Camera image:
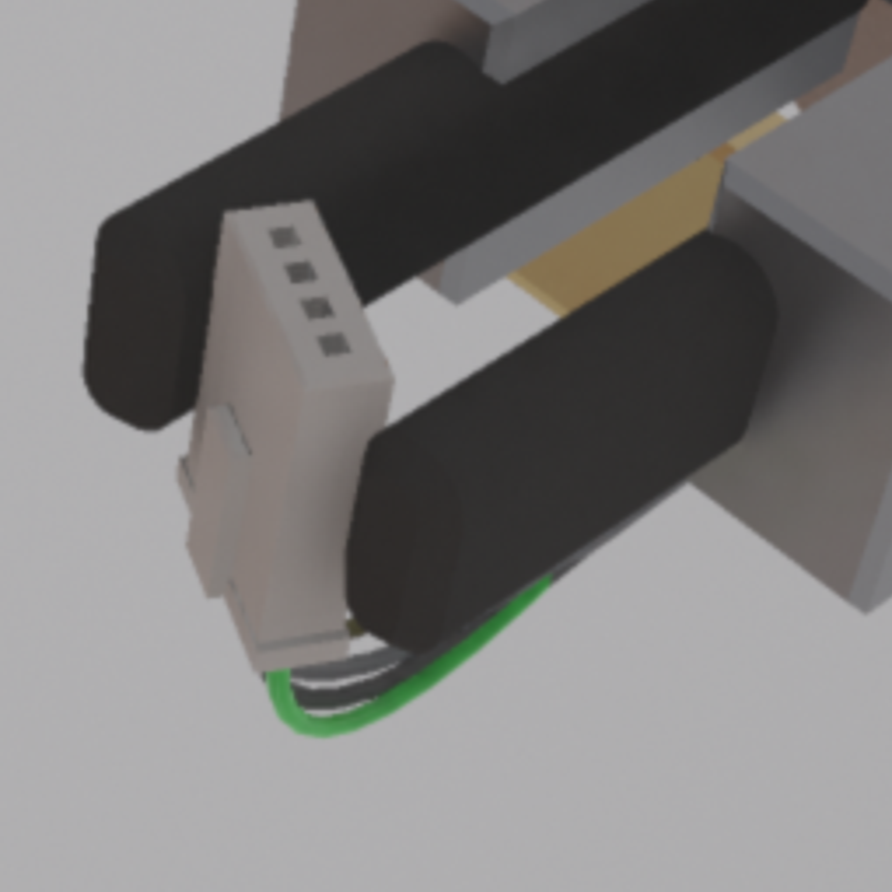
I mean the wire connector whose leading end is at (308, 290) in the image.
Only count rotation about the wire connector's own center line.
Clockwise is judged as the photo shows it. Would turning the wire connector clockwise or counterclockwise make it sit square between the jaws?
counterclockwise

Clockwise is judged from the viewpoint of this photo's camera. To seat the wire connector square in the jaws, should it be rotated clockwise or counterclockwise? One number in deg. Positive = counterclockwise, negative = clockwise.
+26

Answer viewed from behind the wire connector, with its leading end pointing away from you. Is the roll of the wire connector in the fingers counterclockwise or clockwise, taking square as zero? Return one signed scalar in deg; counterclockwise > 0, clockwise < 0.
+26
